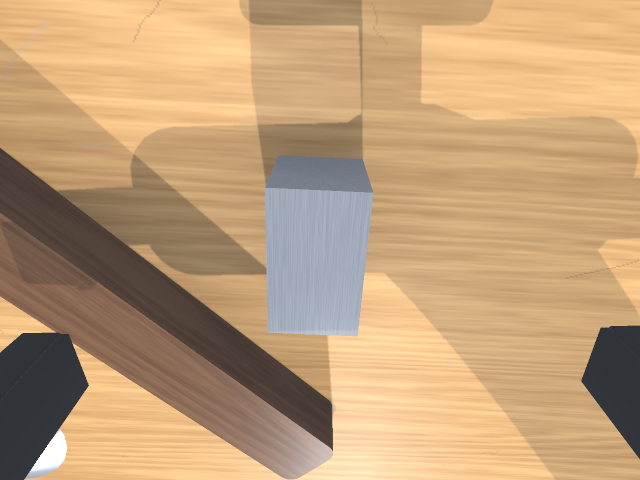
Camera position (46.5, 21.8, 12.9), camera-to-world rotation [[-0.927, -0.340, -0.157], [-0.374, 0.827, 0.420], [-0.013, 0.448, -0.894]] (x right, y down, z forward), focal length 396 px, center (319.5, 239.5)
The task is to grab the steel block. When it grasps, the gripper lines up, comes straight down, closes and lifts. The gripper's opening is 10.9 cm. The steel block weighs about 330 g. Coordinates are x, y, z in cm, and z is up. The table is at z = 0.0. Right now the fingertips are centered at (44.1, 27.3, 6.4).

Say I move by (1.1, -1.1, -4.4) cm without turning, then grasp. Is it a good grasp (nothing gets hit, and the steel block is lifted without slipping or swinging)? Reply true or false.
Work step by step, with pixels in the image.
Open fingertips: (128, 219) and (494, 212)
Their height above the table: 2.0 cm
Way in: clear.
The fingers overlap it by 1.2 cm from their tips.
Width at the pads: 2.7 cm
Once gripped, the pads press on it head-on.
Weight: about 330 g
Center of mass: (316, 243), 1.1 cm horizontally from the middle of where it's gripped
The pads can hold that.
Answer: true
